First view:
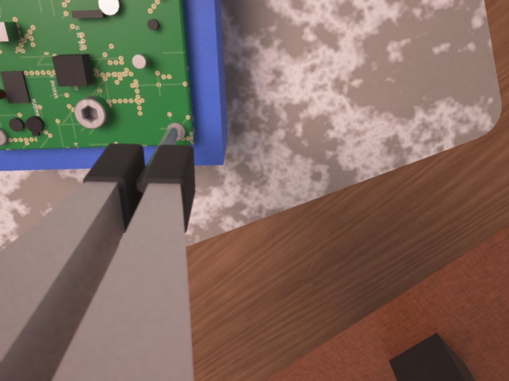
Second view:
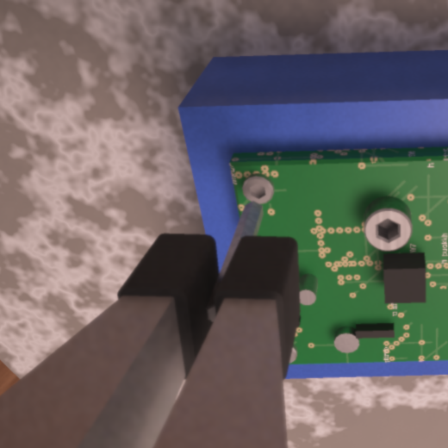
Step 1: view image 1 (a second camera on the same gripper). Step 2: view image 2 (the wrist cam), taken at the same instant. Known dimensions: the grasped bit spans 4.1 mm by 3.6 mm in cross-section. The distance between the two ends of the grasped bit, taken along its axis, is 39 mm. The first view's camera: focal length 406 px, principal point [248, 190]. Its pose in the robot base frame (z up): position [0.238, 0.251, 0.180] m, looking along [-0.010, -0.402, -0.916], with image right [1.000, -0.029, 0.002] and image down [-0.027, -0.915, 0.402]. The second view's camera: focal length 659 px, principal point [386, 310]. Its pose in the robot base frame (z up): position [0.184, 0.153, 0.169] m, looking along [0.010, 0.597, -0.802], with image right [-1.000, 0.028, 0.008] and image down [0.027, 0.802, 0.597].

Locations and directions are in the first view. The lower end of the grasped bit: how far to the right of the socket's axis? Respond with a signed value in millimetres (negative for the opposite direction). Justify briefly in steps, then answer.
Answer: Tip at [172, 132], socket at [89, 114]
Gap along the axis ≈ 1.4 mm
Pushed straight in, it lands at [173, 131]
Its miss has a component of 82.0 px to the right
Scale that way ≈ 3.01 px/mm
Offset = 82.0 / 3.01 = 27.2 mm
Answer: 27.2

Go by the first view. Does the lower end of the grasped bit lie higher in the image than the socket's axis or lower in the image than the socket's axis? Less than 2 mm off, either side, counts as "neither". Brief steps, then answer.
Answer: Tip at [172, 132], socket at [89, 114]
Gap along the axis ≈ 1.4 mm
Pushed straight in, it lands at [173, 131]
Its miss has a component of 17.5 px toward the bottom of the picture
Scale that way ≈ 2.97 px/mm
Offset = 17.5 / 2.97 = 5.9 mm
Answer: lower

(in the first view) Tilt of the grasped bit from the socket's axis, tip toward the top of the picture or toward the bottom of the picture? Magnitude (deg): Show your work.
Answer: Tip at [172, 132]
10 mm back along its center line: [166, 143]
If it were straight, that would be at [167, 141]
The difference has a component of 2.2 px toward the bottom of the picture
At about 3.12 px/mm, that's 2.2 / 3.12 = 0.7 mm
Its rear end leans asin(0.7 / 10) = 4° that way, so its tip points toward the top of the picture
Answer: 4° up

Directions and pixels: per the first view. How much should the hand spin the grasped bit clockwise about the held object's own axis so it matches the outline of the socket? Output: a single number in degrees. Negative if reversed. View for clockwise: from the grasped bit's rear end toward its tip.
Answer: -4
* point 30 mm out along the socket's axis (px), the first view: [48, 140]
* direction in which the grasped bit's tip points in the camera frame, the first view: [0.02, -0.47, 0.88]
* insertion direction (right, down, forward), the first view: [0.00, -0.40, 0.92]
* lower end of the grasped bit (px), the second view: [254, 209]
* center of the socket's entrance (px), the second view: [388, 231]
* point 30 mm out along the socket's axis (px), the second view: [389, 317]
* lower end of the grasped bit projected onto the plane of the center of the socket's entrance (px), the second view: [255, 206]

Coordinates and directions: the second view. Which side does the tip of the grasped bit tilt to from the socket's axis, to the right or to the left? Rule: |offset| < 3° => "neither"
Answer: neither
